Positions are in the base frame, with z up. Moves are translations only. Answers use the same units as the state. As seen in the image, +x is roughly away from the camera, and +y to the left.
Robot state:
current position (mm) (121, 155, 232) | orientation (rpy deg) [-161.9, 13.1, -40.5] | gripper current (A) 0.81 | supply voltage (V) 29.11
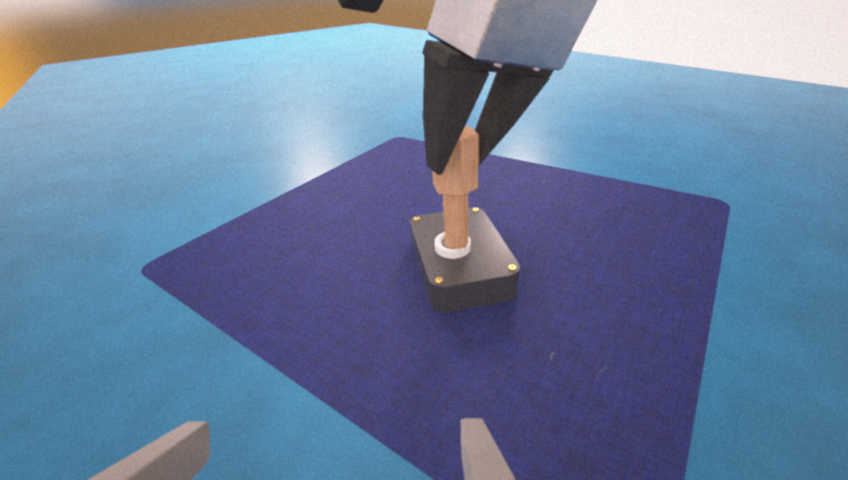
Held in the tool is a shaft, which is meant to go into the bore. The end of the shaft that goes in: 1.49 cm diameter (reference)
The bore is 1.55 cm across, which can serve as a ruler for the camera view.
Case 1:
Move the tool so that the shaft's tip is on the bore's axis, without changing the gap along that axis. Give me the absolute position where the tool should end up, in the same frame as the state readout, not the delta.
(123, 157, 232)
